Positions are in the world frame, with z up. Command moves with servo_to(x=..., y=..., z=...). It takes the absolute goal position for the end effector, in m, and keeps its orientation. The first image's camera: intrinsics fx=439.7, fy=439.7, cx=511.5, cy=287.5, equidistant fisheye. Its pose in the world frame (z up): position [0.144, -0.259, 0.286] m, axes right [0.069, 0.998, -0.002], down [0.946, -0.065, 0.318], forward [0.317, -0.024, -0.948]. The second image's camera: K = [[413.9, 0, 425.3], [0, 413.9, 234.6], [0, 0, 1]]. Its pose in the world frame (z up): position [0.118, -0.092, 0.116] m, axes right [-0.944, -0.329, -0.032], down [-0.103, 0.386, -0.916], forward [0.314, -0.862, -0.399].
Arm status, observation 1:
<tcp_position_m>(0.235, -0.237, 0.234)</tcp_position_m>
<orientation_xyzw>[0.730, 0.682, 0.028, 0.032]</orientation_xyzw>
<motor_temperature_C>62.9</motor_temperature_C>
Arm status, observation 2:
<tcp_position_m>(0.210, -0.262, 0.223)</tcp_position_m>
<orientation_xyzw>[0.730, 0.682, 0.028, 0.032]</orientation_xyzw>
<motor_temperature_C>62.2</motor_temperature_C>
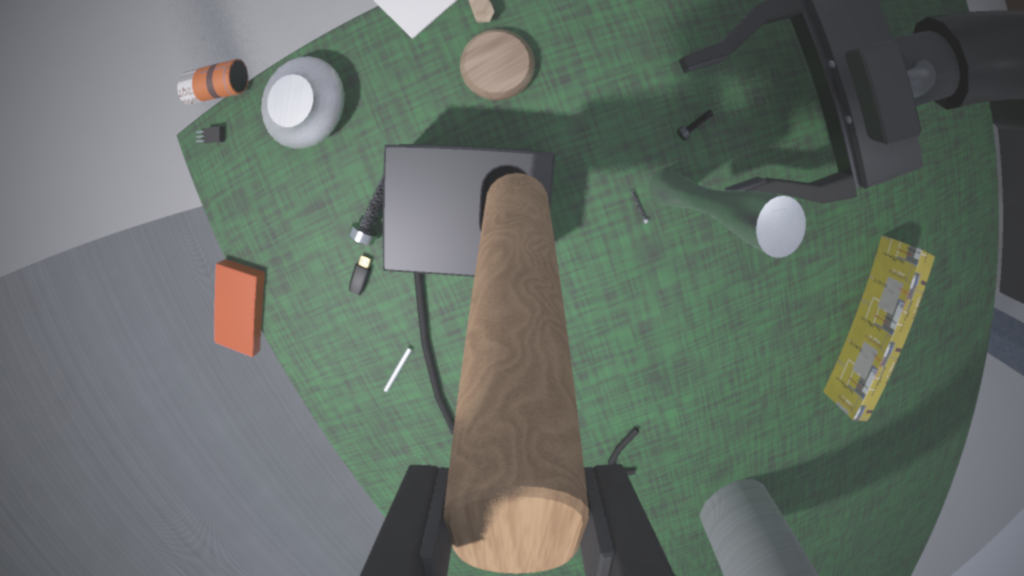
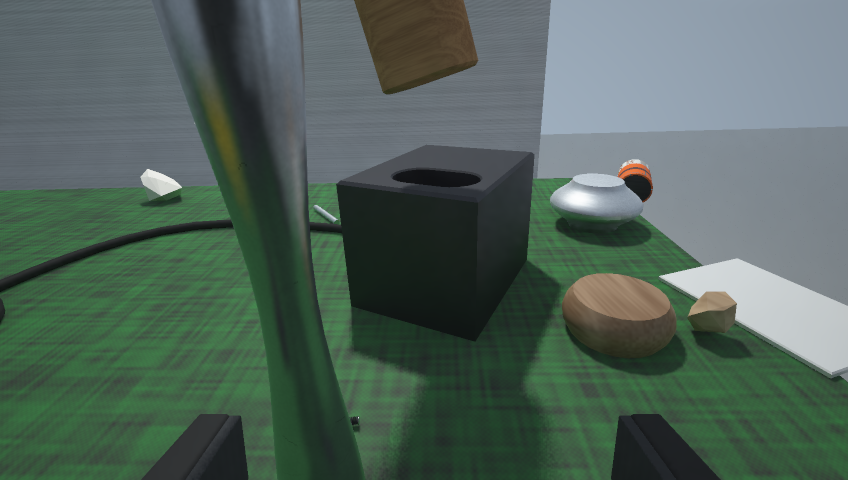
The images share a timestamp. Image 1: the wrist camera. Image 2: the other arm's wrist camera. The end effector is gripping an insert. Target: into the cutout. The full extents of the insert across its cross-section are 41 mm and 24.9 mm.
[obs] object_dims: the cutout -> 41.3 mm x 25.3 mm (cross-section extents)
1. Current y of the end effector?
-0.262 m
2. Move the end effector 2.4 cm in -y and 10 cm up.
servo_to(x=0.210, y=-0.286, z=0.323)
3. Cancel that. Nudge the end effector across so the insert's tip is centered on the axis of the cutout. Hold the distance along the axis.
servo_to(x=0.210, y=-0.267, z=0.223)
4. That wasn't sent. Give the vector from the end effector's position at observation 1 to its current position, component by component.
(-0.025, -0.025, -0.011)
